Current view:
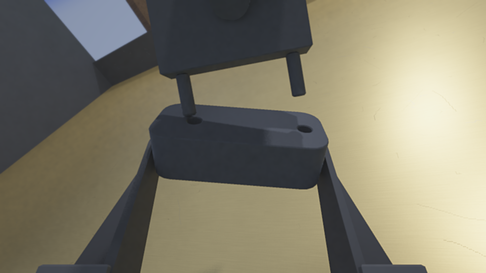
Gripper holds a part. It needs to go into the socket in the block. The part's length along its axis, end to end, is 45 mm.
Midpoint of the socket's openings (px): (249, 124)
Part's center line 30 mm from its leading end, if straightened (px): (248, 16)

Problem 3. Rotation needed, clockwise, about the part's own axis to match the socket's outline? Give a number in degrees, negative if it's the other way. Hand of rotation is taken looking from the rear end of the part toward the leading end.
1

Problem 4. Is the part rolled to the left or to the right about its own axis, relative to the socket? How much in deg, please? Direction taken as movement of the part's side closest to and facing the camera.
Right, 1 degree
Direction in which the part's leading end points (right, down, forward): [0.17, 0.98, 0.04]
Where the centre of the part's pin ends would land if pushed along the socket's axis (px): (242, 120)
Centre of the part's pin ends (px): (243, 106)

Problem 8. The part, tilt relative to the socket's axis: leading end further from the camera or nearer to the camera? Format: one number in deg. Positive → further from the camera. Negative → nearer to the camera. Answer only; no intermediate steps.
-28

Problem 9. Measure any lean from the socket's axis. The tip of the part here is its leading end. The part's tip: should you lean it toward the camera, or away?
away
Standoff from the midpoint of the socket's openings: 6 mm
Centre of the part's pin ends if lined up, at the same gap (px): (250, 109)

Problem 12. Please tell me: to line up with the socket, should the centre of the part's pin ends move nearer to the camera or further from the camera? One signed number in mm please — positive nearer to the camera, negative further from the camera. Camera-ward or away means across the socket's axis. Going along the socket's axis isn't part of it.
3

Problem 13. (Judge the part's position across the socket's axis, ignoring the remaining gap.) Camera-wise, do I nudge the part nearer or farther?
nearer
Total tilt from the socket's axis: 31 degrees
